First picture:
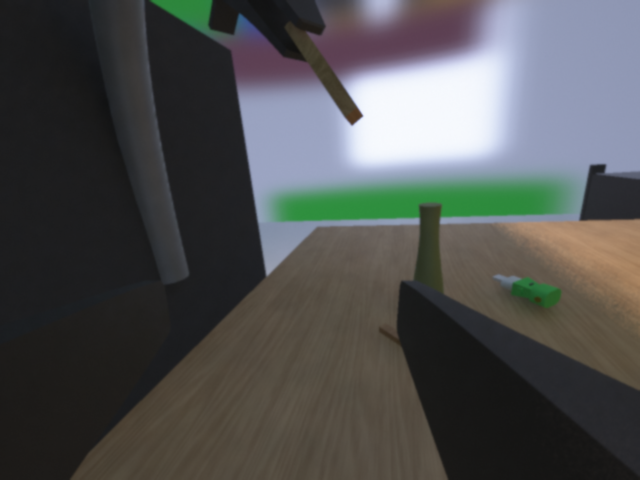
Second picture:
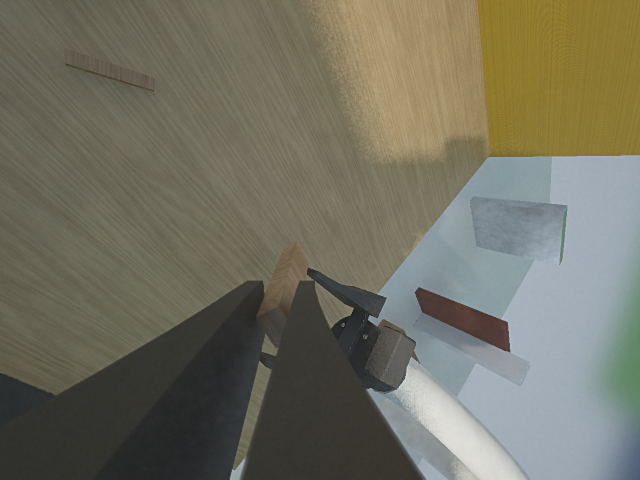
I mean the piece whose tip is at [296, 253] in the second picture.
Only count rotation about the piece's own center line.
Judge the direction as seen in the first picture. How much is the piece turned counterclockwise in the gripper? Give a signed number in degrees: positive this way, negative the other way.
-28

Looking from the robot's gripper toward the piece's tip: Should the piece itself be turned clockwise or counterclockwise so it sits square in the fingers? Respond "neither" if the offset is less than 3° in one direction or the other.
Clockwise

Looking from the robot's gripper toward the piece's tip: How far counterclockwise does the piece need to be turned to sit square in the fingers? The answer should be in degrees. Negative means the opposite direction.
-28

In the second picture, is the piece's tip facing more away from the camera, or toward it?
Away
